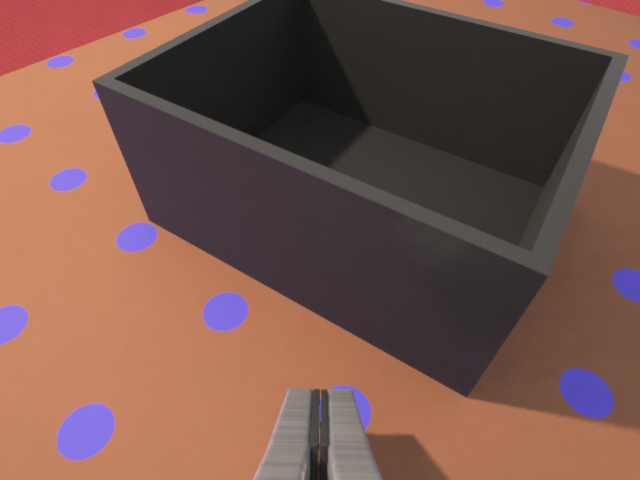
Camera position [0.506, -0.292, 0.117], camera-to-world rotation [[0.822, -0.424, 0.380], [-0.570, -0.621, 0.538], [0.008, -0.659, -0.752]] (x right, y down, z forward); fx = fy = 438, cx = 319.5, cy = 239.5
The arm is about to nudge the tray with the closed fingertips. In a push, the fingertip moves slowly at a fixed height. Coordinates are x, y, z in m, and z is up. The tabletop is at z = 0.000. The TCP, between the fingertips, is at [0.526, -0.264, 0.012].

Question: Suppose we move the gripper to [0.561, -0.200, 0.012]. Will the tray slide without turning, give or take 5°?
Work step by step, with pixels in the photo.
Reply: The push goes from [319, 426] to [295, 206].
In the photo, it goes mostly up.
The center of mass is at [363, 161]. Projected to the push's height, it's at [361, 180].
The push's line passes left of the center of mass.
Pushing up, left of the center of mass, turns it clockwise.
Answer: No

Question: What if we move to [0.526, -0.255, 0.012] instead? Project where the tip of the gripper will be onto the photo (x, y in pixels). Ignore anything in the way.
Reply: [298, 395]
